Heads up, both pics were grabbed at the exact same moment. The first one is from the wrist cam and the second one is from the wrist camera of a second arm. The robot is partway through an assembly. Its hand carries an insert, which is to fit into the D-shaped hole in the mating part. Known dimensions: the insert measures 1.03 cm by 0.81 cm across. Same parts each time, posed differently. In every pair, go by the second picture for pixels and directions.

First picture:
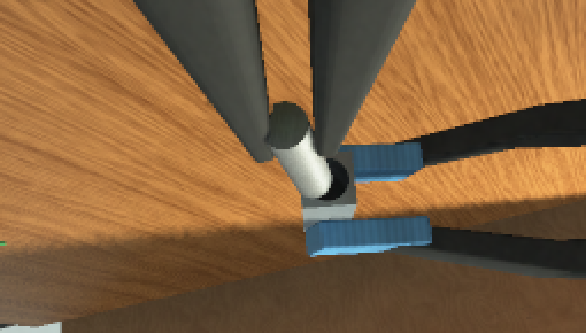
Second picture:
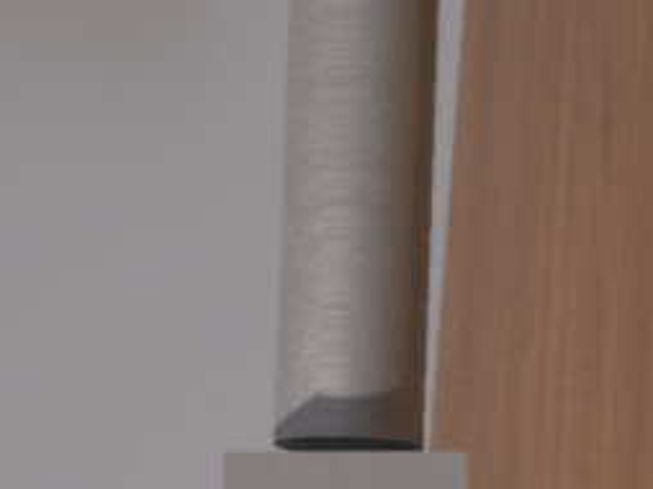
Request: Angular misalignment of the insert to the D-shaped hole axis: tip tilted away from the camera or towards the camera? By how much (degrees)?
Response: Towards, 6.4°
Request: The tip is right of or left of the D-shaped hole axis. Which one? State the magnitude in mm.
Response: Right, 0.2 mm
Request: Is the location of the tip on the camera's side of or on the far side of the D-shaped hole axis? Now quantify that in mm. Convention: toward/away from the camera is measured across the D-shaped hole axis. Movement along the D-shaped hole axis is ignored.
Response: Far side, 3.9 mm
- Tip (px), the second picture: (348, 447)

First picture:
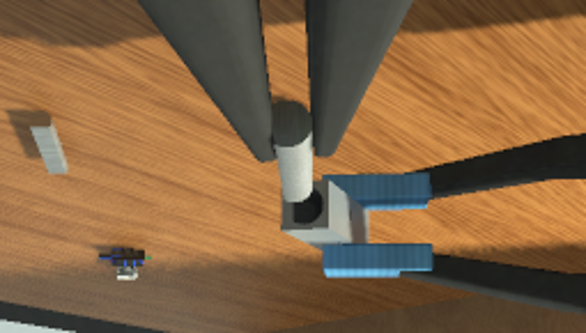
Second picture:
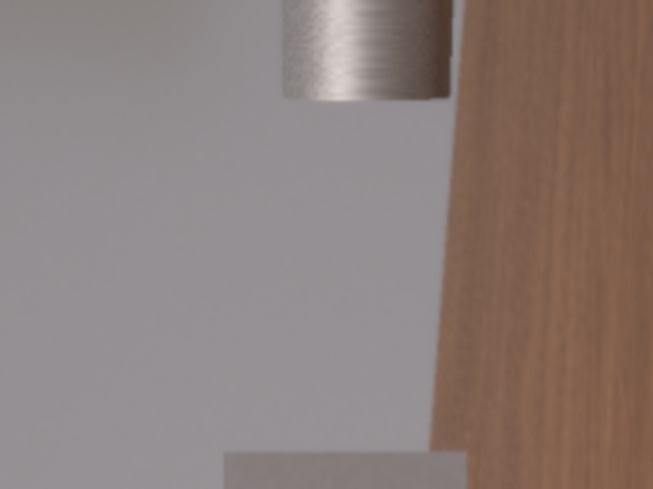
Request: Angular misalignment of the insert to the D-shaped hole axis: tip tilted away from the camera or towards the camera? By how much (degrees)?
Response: Away, 17.1°
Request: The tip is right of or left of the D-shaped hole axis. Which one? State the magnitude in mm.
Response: Right, 1.3 mm
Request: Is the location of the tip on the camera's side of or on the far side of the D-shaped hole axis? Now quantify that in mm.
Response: Camera's side, 4.0 mm
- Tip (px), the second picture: (366, 97)

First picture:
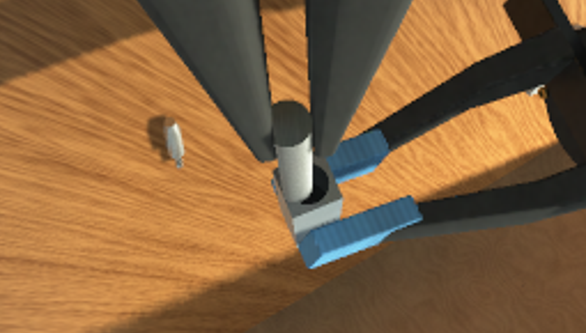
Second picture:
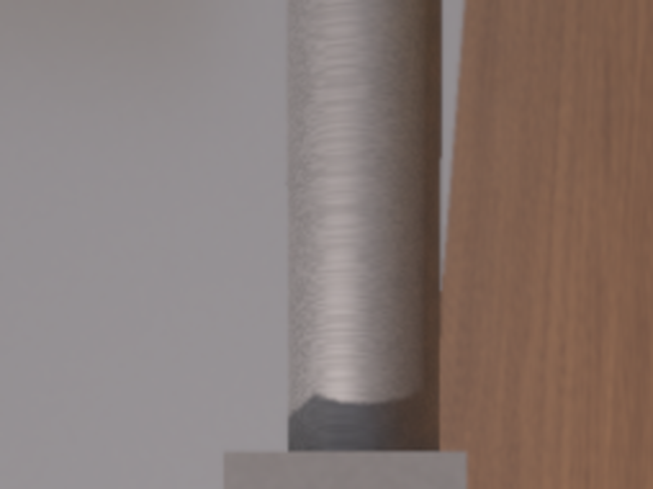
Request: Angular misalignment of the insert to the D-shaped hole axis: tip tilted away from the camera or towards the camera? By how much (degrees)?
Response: 0.0°
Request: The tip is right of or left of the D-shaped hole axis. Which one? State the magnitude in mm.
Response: Right, 1.3 mm
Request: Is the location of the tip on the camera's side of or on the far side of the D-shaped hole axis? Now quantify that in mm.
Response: Far side, 3.4 mm
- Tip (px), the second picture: (363, 452)

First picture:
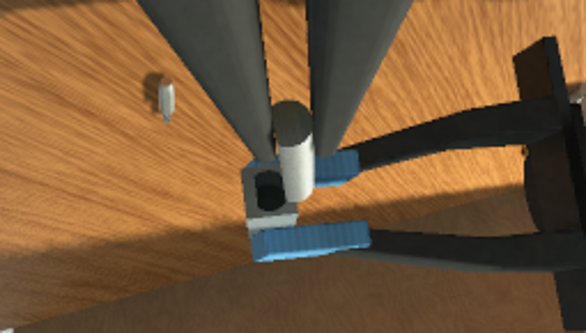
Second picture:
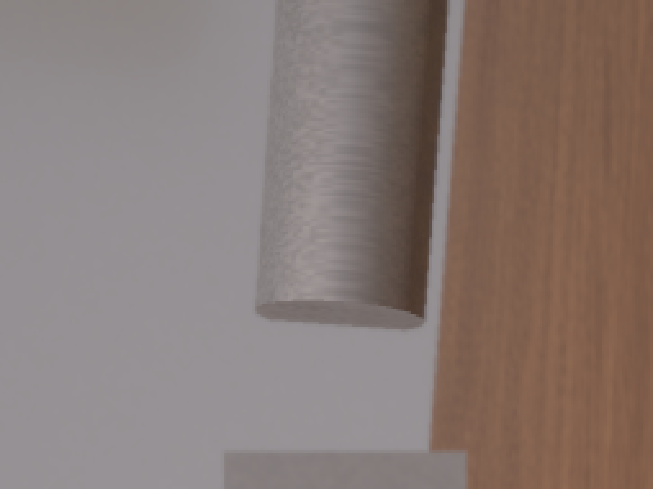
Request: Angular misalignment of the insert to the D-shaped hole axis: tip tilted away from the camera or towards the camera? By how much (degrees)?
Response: Towards, 3.1°
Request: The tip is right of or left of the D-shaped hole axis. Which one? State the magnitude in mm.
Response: Left, 0.3 mm
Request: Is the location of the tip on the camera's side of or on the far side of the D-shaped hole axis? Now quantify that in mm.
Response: Camera's side, 6.8 mm
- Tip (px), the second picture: (339, 317)
